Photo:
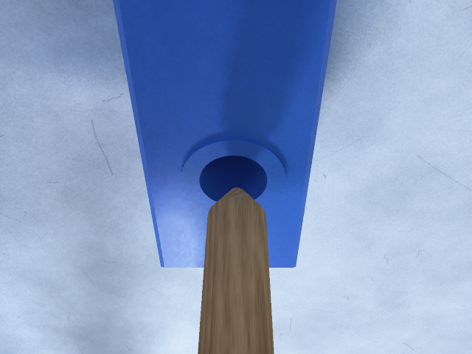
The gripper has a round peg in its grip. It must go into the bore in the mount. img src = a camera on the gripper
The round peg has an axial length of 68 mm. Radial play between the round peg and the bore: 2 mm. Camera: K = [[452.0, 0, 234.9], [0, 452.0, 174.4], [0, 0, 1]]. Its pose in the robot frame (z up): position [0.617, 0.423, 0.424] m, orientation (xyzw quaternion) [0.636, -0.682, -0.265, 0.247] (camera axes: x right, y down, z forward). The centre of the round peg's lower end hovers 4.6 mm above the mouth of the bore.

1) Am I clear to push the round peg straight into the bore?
Yes. It's lined up and straight, so push it straight in.
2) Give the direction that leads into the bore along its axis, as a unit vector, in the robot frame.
[0.00, 0.00, -1.00]
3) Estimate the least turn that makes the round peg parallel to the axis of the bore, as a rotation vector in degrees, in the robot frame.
[0, 0, 0]
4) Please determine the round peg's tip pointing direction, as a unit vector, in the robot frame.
[0.00, -0.01, -1.00]
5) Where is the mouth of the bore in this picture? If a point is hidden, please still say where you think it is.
(233, 181)
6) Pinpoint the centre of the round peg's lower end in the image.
(236, 192)
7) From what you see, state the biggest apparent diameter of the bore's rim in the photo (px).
68
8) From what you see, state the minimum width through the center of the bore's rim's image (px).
49
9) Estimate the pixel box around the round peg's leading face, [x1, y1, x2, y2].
[229, 187, 244, 198]
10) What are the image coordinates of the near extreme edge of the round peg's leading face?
(237, 187)
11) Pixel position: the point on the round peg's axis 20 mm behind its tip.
(236, 250)
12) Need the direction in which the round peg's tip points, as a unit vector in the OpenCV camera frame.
[0.01, -0.67, 0.74]
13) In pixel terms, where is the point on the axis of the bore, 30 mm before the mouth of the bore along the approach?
(232, 268)
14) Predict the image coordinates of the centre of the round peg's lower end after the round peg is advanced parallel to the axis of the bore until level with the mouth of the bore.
(236, 181)
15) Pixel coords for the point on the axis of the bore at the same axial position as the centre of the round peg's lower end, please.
(233, 192)
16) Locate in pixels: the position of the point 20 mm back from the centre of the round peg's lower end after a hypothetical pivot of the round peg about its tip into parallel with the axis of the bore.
(237, 250)
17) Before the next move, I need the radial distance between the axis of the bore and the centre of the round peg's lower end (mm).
1.0
